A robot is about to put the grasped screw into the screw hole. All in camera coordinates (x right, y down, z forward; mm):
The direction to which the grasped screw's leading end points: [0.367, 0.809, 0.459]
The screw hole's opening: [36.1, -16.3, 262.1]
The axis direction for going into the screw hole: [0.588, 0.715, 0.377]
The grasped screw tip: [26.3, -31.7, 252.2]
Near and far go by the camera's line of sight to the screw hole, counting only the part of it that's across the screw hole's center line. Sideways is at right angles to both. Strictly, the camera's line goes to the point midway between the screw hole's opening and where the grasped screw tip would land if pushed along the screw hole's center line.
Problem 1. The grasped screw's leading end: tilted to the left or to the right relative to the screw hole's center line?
left
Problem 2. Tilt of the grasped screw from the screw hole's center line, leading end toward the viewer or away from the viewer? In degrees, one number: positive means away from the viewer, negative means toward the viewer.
4
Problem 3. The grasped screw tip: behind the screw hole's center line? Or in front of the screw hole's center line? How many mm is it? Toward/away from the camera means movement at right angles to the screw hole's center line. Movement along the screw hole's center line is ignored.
in front, 2.0 mm
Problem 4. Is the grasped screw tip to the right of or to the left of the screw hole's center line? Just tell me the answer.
right
